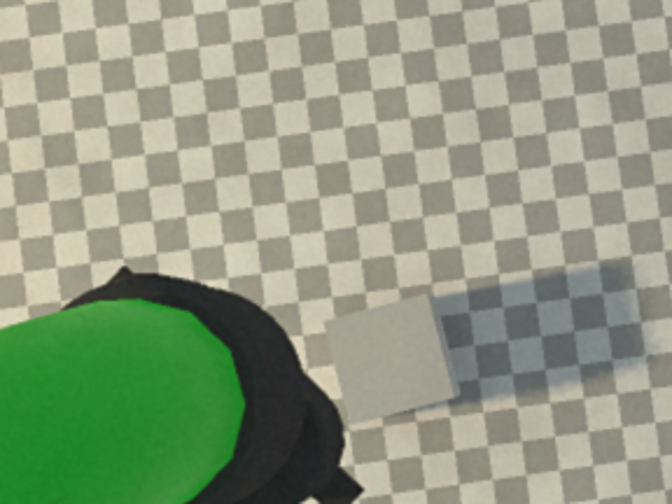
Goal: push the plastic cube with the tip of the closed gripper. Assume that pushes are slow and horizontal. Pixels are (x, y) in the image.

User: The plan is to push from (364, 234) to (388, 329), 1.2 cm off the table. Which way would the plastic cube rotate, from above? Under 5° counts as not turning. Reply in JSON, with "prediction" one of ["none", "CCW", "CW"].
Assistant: {"prediction": "none"}
